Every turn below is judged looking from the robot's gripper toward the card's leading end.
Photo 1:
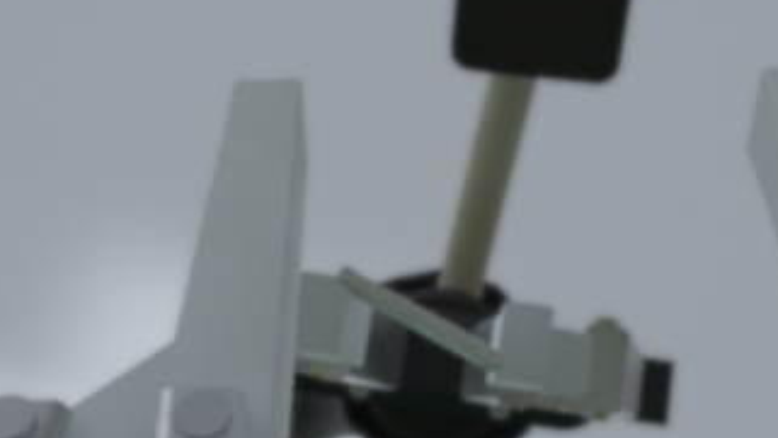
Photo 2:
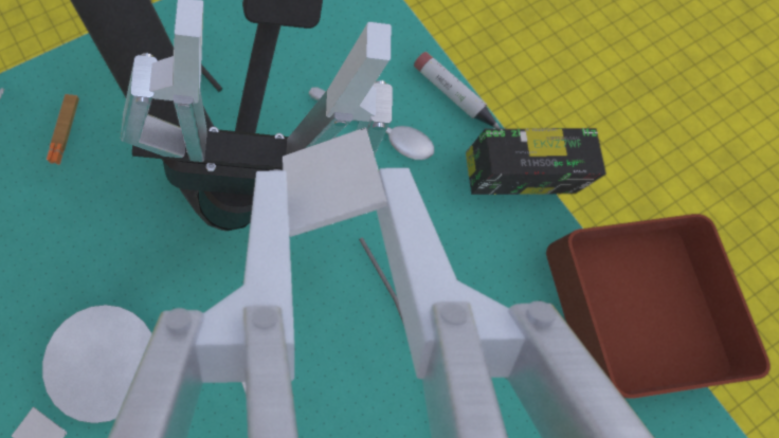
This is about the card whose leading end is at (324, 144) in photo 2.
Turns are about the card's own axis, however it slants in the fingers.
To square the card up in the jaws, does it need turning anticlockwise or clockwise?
Clockwise
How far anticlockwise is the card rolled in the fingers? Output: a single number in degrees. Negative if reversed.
21
